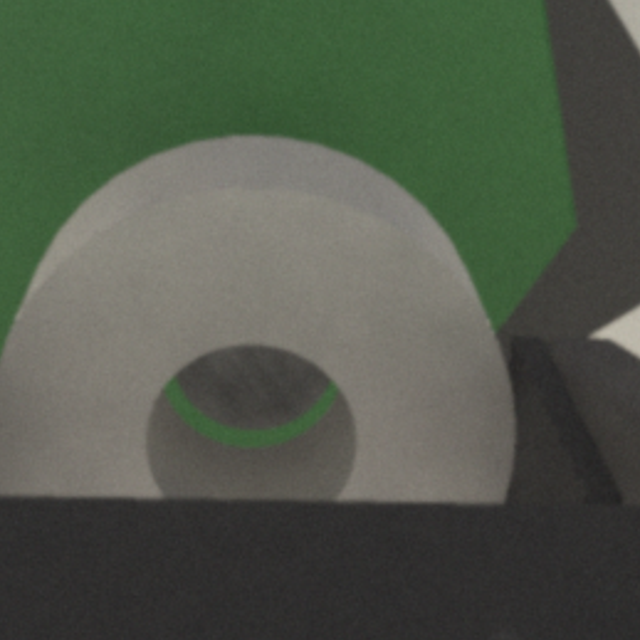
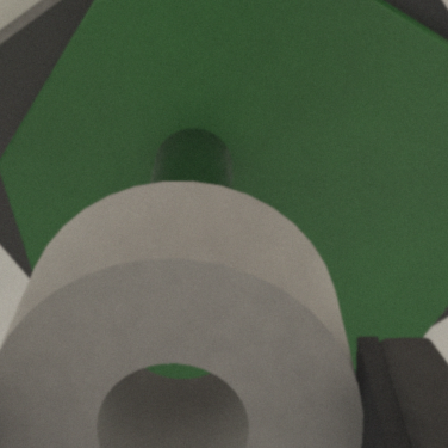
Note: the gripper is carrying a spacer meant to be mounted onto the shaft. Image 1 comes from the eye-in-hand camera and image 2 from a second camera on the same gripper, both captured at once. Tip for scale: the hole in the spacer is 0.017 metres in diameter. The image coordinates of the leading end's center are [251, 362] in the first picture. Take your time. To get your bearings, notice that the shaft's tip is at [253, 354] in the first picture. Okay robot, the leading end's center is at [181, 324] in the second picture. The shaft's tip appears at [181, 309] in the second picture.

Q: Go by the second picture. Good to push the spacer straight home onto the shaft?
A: Yes. It's lined up and straight, so slide it straight on.
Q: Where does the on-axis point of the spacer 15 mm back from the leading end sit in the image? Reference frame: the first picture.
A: [250, 426]
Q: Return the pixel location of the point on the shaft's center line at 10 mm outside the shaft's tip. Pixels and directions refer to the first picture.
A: [253, 394]
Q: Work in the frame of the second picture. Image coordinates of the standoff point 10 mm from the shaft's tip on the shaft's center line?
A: [176, 358]
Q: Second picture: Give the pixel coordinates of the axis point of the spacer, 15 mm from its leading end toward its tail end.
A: [174, 406]
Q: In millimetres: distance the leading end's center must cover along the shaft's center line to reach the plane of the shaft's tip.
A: 2.9 mm
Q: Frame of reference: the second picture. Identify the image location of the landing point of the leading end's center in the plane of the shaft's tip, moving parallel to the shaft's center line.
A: [182, 311]
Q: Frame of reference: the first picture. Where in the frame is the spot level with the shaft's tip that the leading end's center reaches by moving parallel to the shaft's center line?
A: [251, 351]
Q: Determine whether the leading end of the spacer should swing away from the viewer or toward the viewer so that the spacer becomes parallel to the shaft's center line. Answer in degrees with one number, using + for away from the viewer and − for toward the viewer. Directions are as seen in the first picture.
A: 0
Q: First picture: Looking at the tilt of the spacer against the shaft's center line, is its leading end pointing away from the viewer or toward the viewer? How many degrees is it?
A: 0°
